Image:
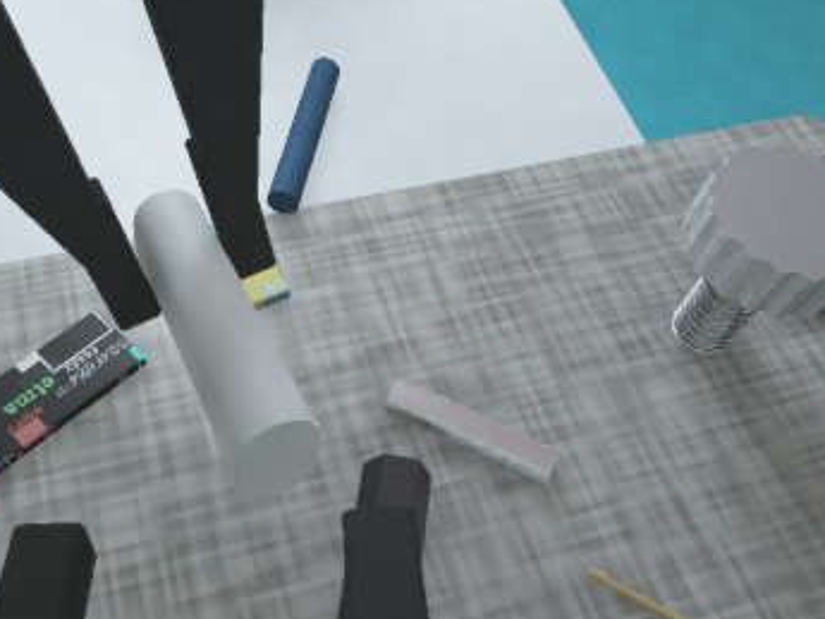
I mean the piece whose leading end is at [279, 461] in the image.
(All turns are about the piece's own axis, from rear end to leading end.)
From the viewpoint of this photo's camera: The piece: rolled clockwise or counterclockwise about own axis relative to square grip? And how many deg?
clockwise, 14.8°
